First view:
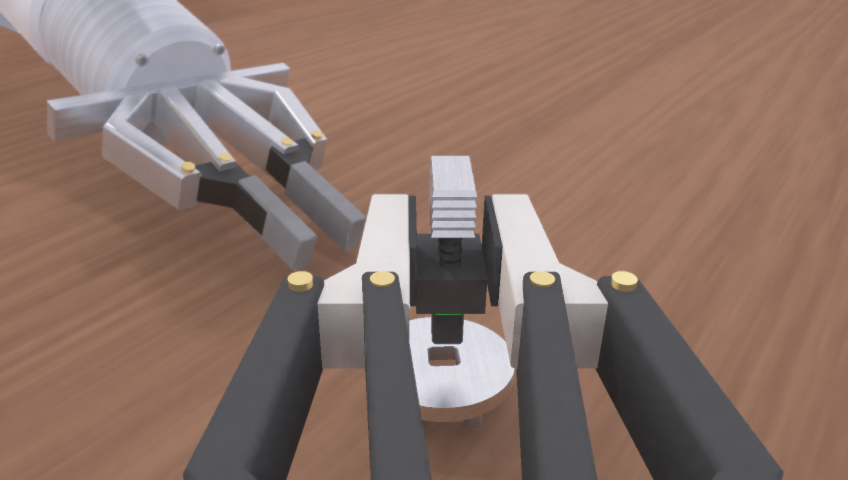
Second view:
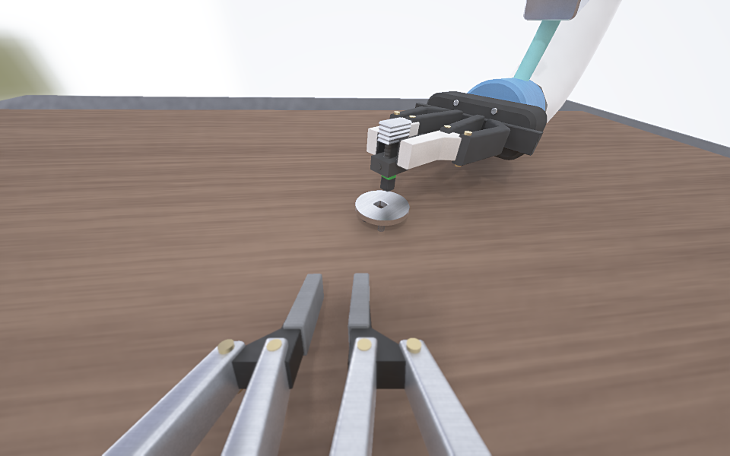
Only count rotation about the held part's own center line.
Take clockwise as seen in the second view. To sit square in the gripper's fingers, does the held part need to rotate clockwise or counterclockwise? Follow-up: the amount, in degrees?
0°

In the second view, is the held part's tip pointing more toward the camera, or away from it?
Away
